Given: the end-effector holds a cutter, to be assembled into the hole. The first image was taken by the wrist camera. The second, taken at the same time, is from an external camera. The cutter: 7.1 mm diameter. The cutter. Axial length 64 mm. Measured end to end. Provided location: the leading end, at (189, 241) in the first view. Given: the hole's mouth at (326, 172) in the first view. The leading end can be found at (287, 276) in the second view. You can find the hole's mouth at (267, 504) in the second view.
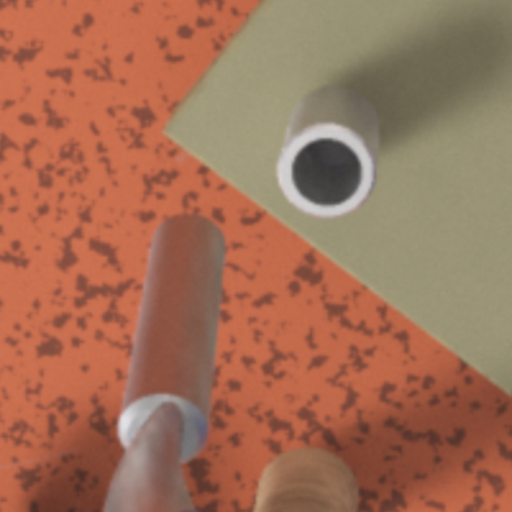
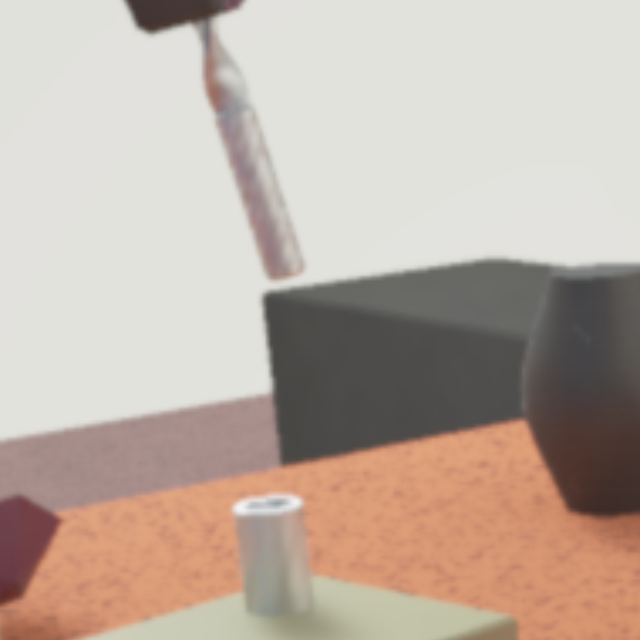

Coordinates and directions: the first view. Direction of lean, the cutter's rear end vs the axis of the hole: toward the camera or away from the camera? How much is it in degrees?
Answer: 10° away
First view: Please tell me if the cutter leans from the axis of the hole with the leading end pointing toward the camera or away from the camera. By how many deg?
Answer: 10° toward
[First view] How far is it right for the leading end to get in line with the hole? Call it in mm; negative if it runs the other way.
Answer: 12.1
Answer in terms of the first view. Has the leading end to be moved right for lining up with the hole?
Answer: yes
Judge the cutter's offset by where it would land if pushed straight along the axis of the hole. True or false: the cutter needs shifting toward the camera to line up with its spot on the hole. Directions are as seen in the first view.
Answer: False
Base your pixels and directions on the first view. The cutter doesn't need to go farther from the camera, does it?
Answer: Yes, it does.
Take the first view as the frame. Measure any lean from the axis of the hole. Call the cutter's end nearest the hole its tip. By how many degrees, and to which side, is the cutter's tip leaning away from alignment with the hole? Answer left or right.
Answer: 6 degrees, left
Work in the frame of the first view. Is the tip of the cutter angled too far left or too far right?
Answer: Too far left
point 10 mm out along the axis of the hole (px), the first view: (321, 200)
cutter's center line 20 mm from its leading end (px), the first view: (171, 368)
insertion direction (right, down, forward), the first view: [0.05, -0.22, 0.97]
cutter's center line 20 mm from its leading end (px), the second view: (249, 161)
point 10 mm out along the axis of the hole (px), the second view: (260, 447)
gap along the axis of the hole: 37.0 mm
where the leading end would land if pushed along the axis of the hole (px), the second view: (311, 488)
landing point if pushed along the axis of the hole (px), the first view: (233, 130)
